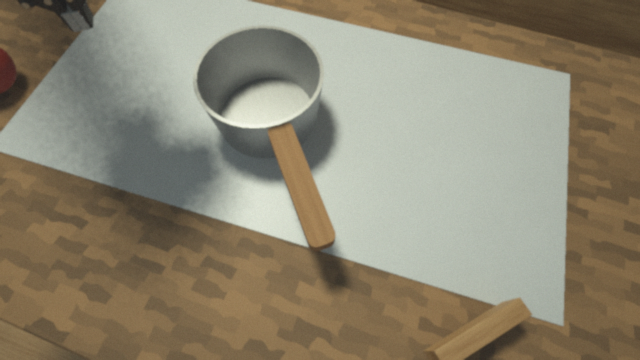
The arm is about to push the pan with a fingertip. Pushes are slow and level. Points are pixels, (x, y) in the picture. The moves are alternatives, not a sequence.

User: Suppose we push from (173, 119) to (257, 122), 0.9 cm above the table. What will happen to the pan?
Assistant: It slides, and turns counterclockwise by about 10° (seen from above).

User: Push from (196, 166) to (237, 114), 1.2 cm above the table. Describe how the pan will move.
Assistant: It slides, and turns clockwise by about 20° (seen from above).
